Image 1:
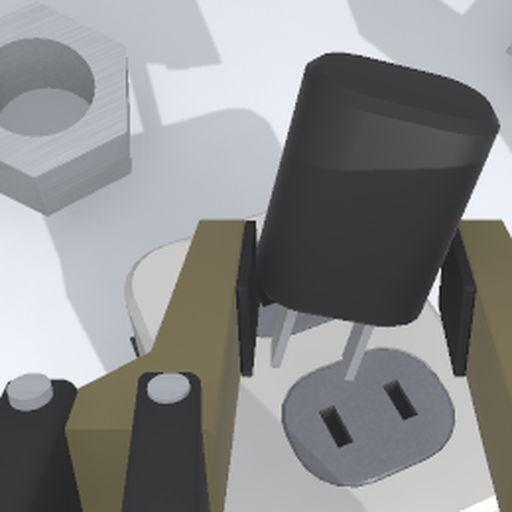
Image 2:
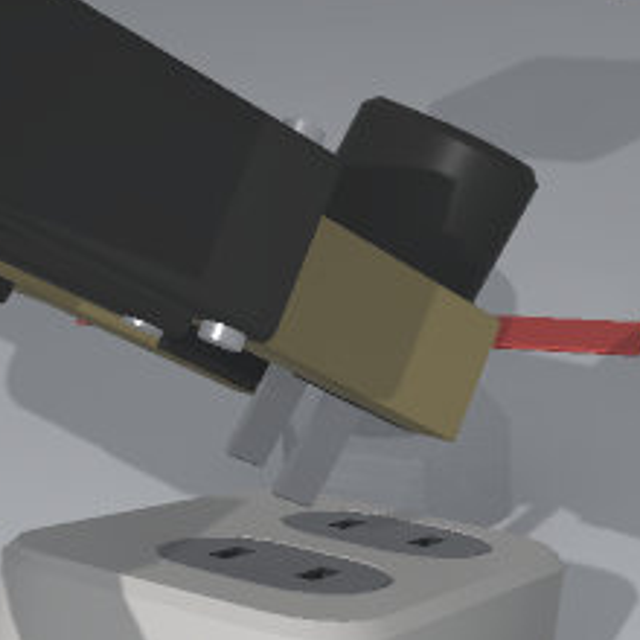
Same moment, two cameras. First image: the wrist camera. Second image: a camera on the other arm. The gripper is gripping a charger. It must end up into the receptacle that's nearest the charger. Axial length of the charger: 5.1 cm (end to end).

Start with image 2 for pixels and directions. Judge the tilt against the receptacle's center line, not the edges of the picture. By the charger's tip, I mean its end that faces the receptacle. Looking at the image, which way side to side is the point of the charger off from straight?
Left
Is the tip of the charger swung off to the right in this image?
No.
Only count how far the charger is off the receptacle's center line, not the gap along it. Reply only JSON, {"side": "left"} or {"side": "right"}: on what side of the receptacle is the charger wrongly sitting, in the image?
{"side": "left"}
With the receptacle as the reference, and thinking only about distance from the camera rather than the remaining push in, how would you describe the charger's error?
Further from the camera than the target
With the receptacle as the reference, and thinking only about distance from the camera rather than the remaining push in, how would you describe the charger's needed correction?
Closer to the camera
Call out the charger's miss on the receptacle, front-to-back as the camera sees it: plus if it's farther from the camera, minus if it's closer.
+11 mm
